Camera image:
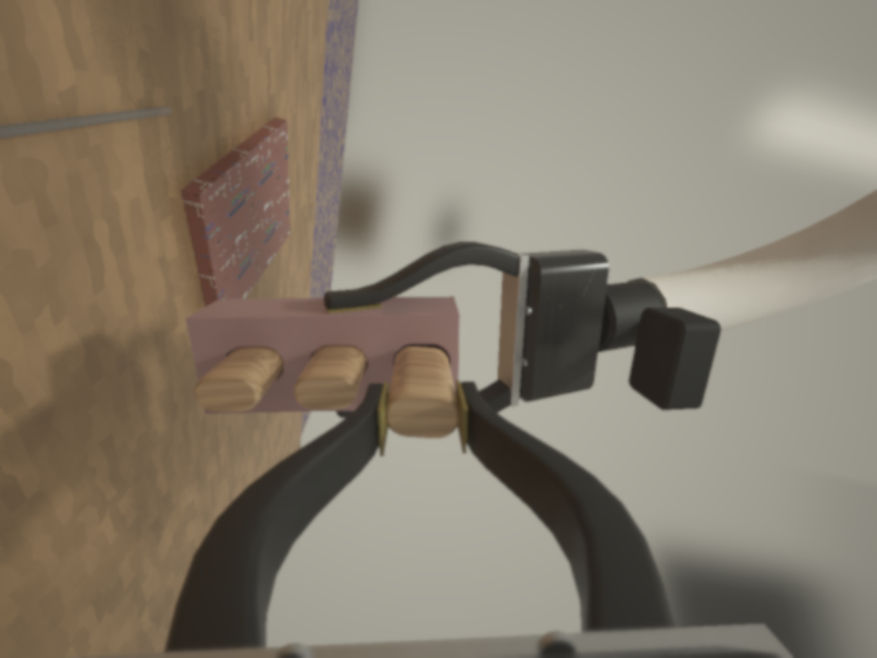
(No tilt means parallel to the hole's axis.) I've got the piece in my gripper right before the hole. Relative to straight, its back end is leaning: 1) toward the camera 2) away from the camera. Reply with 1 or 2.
1
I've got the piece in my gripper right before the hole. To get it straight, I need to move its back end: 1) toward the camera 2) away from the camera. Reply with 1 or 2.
2
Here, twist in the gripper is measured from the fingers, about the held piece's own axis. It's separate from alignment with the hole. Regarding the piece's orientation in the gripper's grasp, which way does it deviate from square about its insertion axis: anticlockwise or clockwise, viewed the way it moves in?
Clockwise
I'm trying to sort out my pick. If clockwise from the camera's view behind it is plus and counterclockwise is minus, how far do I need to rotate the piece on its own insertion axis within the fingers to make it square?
-5.9°
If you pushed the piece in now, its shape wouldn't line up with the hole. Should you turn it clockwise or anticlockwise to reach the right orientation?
Turn it anticlockwise.
